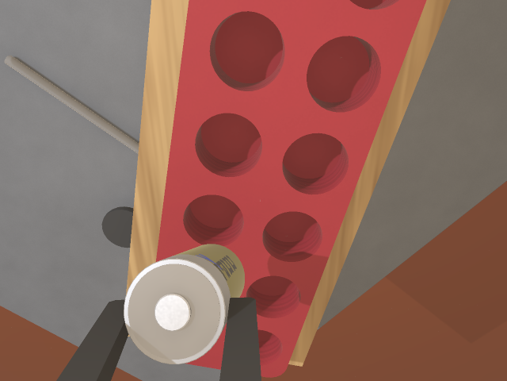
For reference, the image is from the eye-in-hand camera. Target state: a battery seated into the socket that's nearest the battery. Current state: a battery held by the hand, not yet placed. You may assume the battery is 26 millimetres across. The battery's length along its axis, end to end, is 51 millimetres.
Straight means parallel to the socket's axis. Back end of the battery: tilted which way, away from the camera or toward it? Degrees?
Toward the camera, 29°

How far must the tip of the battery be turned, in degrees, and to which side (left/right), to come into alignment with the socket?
9 degrees, left

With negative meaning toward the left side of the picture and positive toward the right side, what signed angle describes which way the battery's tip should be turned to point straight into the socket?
-9°

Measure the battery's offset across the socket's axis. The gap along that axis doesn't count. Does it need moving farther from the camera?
No.

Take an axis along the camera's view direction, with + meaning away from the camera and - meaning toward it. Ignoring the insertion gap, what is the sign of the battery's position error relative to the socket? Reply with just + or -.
+

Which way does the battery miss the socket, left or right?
right
